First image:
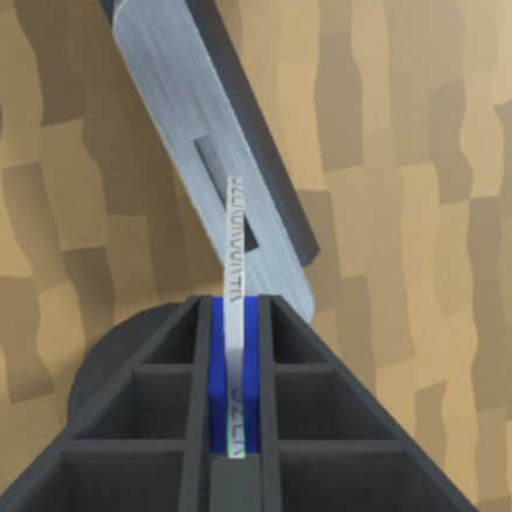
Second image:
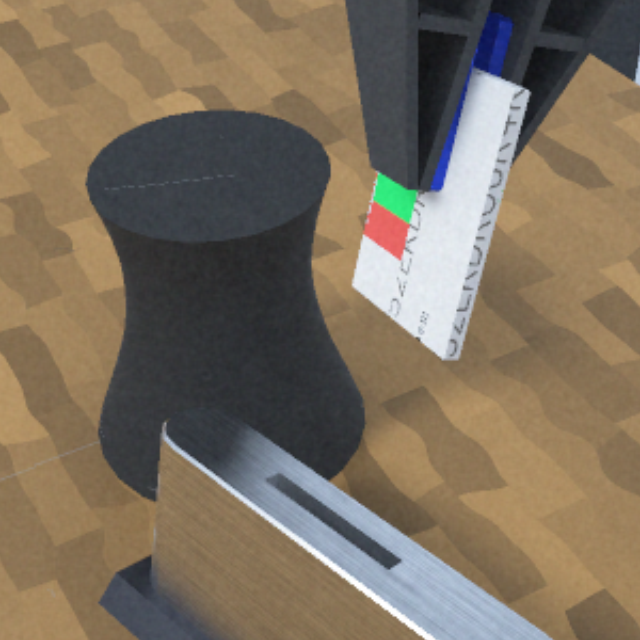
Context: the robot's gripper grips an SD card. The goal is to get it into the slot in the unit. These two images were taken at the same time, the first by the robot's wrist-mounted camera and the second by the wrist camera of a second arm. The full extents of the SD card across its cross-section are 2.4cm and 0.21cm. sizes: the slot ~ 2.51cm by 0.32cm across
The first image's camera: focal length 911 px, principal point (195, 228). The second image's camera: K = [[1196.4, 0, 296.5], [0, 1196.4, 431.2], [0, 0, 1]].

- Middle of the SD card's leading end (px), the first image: (236, 248)
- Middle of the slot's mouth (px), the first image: (227, 195)
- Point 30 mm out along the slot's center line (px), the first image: (246, 260)
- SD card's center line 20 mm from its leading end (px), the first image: (235, 325)
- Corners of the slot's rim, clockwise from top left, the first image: (192, 140), (208, 133), (259, 247), (244, 253)
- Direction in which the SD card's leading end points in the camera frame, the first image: [0.05, -0.49, 0.87]
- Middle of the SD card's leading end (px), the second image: (401, 322)
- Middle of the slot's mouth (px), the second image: (331, 519)
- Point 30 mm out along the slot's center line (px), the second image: (364, 342)
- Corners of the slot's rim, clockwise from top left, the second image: (264, 479), (279, 472), (403, 560), (388, 570)
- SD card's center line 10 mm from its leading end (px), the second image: (420, 246)
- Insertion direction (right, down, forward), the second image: [-0.13, 0.81, 0.57]
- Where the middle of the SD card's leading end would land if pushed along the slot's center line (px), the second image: (357, 536)
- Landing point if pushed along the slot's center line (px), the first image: (215, 172)
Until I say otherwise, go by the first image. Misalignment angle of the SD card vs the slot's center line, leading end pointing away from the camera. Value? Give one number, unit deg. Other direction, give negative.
-5.3
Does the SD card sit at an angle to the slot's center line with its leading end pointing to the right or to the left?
Right
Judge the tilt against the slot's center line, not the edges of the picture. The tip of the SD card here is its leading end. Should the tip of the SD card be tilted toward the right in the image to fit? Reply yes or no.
no
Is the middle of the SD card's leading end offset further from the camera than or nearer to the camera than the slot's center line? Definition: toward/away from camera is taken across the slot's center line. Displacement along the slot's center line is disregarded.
Nearer
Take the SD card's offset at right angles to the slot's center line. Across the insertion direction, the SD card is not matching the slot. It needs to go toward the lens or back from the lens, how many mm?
Back from the lens, 5.0 mm.
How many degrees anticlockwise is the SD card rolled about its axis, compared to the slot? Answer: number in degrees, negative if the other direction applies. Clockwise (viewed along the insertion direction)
-21.4
